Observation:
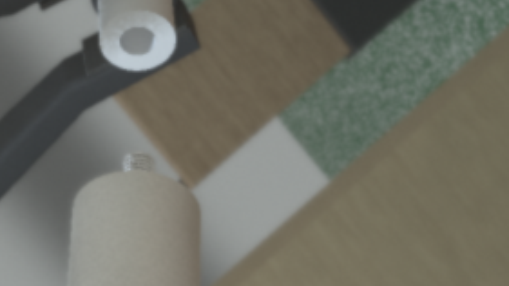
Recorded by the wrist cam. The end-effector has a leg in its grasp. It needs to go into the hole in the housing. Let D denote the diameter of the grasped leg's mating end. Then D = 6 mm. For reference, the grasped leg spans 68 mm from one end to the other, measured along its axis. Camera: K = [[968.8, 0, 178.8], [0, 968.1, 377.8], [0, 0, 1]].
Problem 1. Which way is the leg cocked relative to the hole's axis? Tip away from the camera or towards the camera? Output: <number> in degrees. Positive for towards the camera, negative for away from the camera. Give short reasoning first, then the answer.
Tip at [139, 161]
20 mm back along its center line: [135, 251]
If it were straight, that would be at [145, 251]
The difference has a component of 0.0 px towards the camera
At about 3.5 px/mm, that's 0.0 / 3.5 = 0.0 mm
Its rear end leans asin(0.0 / 20) = 0° that way
Final answer: 0

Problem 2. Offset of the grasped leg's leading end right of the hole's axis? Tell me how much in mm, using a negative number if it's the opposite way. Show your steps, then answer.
Tip at [139, 161], hole at [137, 41]
Gap along the axis ≈ 27.4 mm
Pushed straight in, it lands at [131, 54]
Its miss has a component of 7.0 px left
Scale that way ≈ 5.18 px/mm
Offset = 7.0 / 5.18 = 1.4 mm
Final answer: -1.4

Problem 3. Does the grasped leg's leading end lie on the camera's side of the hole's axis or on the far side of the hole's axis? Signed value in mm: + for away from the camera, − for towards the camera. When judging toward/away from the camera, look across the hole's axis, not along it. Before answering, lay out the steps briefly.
Tip at [139, 161], hole at [137, 41]
Gap along the axis ≈ 27.4 mm
Pushed straight in, it lands at [131, 54]
Its miss has a component of 12.4 px away from the camera
Scale that way ≈ 4.05 px/mm
Offset = 12.4 / 4.05 = 3.1 mm
Final answer: +3.1

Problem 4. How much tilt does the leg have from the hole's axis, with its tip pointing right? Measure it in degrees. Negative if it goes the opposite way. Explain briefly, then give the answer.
Tip at [139, 161]
20 mm back along its center line: [135, 251]
If it were straight, that would be at [145, 251]
The difference has a component of 9.7 px left
At about 5.85 px/mm, that's 9.7 / 5.85 = 1.7 mm
Its rear end leans asin(1.7 / 20) = 5° that way, so its tip points right
Final answer: +5
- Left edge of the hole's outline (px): [119, 42]
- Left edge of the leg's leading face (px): [123, 161]
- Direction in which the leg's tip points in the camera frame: [0.01, -0.88, 0.48]
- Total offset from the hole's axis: 3.4 mm
